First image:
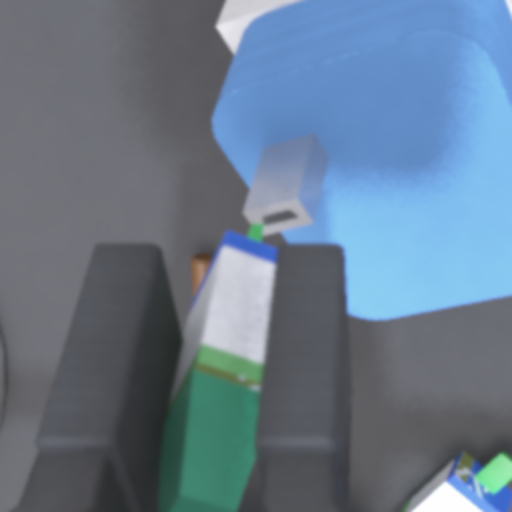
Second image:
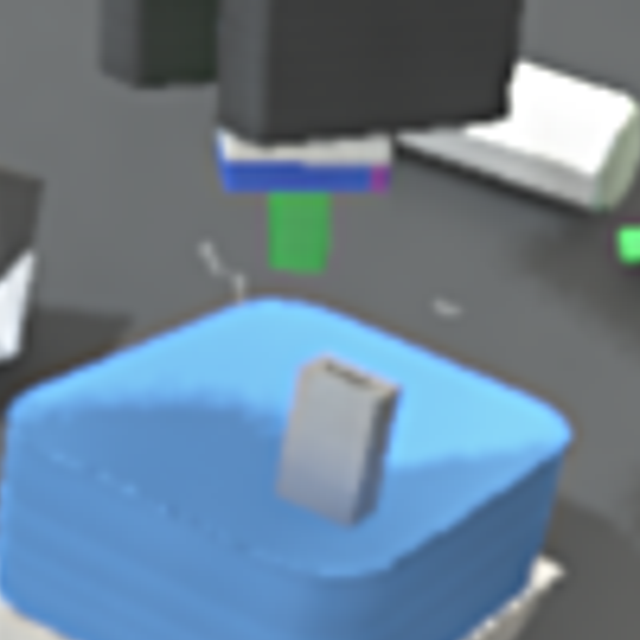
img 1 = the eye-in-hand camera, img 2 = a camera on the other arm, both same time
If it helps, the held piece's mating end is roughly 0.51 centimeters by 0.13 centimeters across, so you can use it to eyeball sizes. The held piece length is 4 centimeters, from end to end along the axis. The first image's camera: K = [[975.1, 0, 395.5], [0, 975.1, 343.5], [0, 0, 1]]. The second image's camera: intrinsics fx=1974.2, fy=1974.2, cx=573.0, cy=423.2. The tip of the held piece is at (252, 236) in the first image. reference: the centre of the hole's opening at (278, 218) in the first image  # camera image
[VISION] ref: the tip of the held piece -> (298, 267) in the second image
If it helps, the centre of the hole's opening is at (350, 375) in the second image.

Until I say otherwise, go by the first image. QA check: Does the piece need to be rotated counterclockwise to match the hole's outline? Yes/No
No

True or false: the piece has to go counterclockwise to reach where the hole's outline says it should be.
False.

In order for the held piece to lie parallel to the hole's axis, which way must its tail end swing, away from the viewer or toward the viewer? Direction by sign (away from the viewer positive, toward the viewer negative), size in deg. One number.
6.5

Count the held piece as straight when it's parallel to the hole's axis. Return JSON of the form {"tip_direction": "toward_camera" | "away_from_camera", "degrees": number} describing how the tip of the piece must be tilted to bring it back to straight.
{"tip_direction": "toward_camera", "degrees": 6.5}
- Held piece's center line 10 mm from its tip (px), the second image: (303, 155)
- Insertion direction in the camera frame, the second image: [-0.22, 0.88, 0.42]

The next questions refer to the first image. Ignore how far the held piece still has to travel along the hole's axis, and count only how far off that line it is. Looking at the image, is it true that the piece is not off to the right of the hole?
Yes

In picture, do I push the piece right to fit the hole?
Yes

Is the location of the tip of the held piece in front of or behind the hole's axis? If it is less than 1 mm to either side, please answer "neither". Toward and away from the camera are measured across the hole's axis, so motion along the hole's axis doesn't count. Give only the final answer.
In front

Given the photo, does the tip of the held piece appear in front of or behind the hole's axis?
In front
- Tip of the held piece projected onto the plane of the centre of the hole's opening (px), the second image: (276, 386)
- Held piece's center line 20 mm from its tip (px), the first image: (228, 358)
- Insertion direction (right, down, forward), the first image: [0.12, -0.78, 0.61]

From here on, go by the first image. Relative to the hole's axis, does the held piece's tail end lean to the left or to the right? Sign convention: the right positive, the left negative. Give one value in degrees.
3.5

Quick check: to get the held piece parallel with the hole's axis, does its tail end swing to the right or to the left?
Left
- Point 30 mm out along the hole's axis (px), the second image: (414, 57)
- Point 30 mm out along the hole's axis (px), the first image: (228, 401)
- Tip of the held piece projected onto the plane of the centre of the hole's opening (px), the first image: (270, 172)
